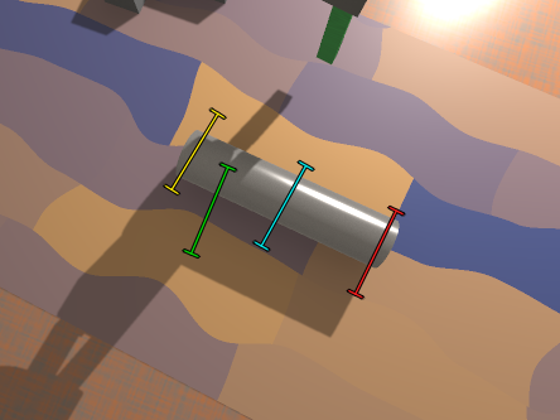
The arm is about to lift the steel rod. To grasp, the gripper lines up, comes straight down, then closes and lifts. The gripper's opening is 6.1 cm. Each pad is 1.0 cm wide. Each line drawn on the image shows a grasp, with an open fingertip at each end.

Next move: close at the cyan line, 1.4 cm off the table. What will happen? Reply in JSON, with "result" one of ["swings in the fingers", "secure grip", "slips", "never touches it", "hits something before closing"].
{"result": "secure grip"}
